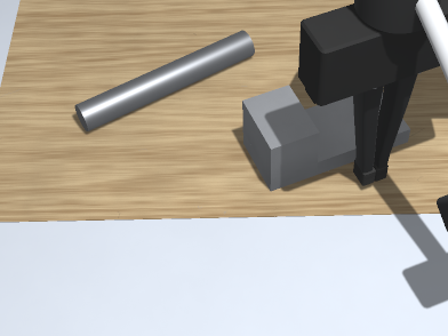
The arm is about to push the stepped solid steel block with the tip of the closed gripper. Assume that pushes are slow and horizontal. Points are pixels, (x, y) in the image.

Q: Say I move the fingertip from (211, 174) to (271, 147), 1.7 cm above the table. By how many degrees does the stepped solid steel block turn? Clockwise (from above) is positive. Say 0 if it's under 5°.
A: 0
